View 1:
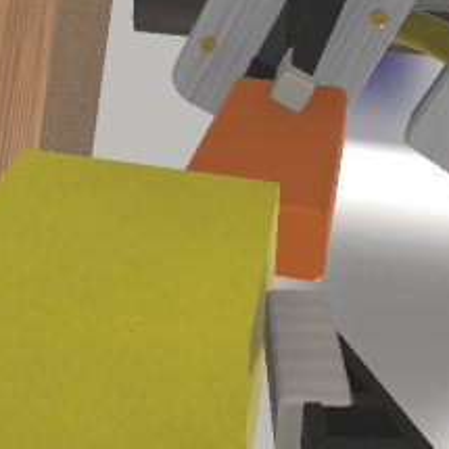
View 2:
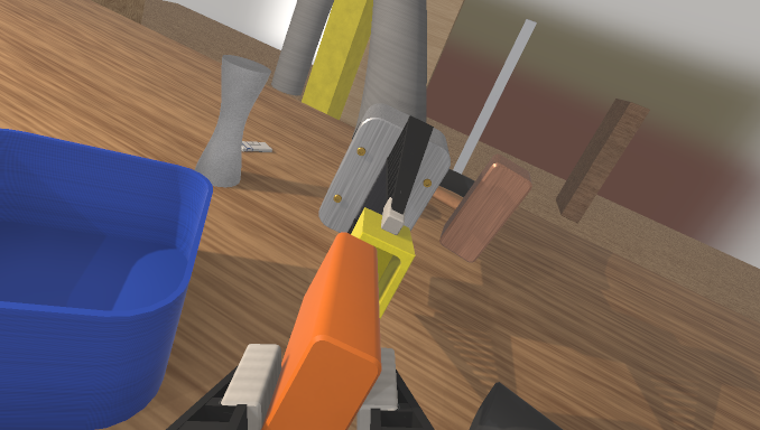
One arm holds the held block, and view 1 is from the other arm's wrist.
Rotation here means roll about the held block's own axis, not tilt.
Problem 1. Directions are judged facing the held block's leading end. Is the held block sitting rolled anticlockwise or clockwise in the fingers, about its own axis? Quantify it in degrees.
anticlockwise, 26°

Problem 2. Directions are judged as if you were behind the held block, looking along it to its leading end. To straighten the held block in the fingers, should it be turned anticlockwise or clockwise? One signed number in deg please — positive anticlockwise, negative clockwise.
26

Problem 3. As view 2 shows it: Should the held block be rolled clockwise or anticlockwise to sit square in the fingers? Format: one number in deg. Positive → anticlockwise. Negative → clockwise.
26
